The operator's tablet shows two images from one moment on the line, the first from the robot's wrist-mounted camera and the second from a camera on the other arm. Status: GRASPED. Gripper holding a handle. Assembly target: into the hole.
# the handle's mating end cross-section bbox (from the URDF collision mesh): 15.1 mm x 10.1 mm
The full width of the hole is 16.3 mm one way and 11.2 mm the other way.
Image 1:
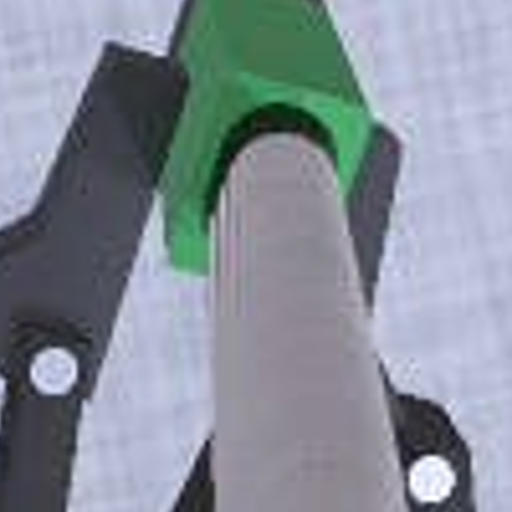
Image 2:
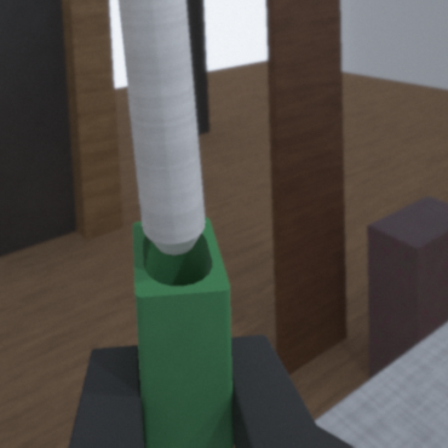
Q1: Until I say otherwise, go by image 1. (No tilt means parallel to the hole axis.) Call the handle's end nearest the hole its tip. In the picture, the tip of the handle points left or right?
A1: right
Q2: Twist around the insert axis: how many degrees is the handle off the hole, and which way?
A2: 2°, clockwise
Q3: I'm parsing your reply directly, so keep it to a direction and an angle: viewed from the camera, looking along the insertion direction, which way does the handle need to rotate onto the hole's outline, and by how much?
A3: counterclockwise 2°
